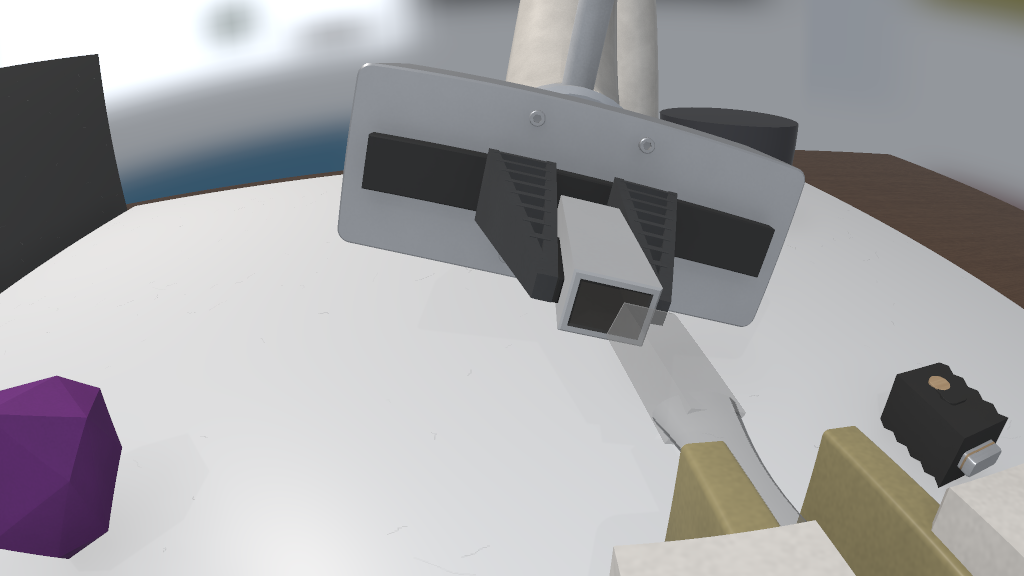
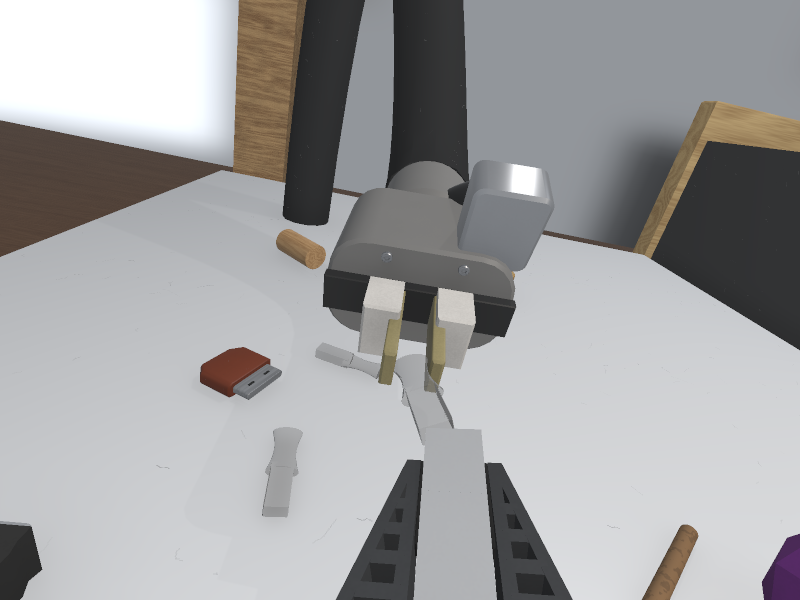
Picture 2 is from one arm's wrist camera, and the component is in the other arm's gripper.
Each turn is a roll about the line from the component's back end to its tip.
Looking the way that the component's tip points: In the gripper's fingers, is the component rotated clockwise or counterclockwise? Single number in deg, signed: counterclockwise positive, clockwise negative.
-22
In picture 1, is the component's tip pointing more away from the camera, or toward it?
Away
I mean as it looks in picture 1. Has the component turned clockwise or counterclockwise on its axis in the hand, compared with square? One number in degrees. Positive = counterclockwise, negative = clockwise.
-22
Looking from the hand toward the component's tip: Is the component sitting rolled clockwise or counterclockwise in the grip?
Clockwise
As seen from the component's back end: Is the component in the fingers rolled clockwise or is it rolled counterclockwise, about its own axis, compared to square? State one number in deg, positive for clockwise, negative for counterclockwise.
22
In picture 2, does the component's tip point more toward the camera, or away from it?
Toward
